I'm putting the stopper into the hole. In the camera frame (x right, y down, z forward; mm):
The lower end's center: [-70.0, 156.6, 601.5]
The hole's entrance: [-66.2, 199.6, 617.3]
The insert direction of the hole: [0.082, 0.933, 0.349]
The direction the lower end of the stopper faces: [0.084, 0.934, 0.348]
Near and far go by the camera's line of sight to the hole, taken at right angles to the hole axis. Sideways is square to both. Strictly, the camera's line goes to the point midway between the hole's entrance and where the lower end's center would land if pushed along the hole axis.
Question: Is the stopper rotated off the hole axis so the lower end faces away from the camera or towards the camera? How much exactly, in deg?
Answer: 0°
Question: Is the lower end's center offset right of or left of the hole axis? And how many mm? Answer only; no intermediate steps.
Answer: 0.0 mm
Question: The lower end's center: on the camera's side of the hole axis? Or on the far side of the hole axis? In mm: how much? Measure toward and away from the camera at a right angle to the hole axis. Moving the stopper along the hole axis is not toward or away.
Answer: 0.2 mm to the far side
